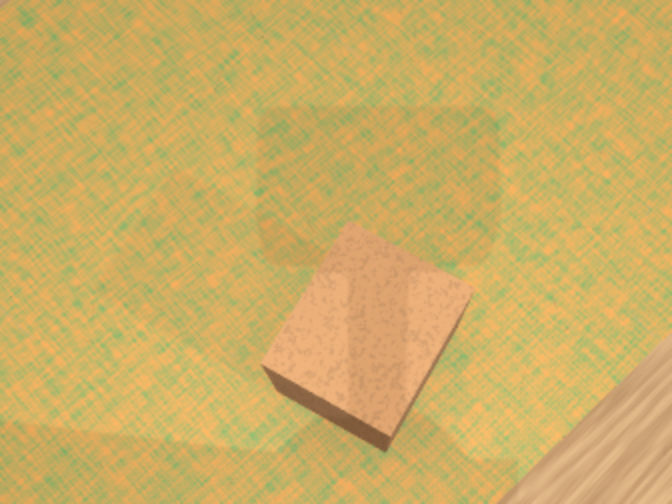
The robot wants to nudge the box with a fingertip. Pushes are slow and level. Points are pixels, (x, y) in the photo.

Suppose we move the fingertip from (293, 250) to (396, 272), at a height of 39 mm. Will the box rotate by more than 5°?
Yes
